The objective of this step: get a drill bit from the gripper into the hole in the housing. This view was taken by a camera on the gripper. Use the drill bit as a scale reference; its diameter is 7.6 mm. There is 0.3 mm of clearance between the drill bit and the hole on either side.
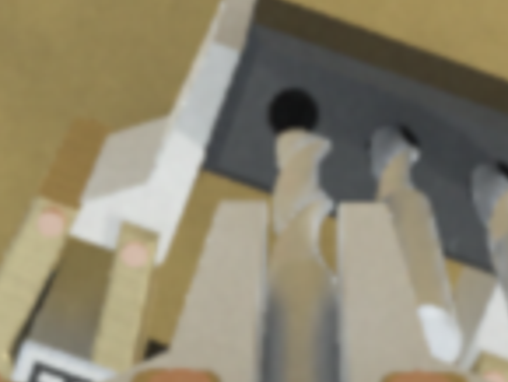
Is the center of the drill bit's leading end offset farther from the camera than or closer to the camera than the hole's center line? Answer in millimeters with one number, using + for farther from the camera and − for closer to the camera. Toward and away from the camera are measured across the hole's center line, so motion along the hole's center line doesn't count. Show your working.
Leading end at (304, 144), hole at (293, 114)
Gap along the axis ≈ 20.4 mm
Pushed straight in, it lands at (304, 95)
Its miss has a component of 19.2 px closer to the camera
Scale that way ≈ 6.32 px/mm
Offset = 19.2 / 6.32 = 3.0 mm
Answer: -3.0

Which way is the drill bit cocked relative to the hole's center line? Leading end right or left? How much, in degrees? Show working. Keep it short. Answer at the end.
Leading end at (304, 144)
50 mm back along its center line: (301, 332)
If it were straight, that would be at (301, 332)
The difference has a component of 0.0 px right
At about 9.89 px/mm, that's 0.0 / 9.89 = 0.0 mm
Its tail end leans asin(0.0 / 50) = 0° that way
Answer: 0°

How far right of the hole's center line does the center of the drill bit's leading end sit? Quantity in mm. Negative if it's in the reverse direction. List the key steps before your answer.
Leading end at (304, 144), hole at (293, 114)
Gap along the axis ≈ 20.4 mm
Pushed straight in, it lands at (304, 95)
Its miss has a component of 11.2 px right
Scale that way ≈ 6.27 px/mm
Offset = 11.2 / 6.27 = 1.8 mm
Answer: 1.8
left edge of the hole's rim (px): (267, 114)
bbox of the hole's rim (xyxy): [267, 89, 318, 140]
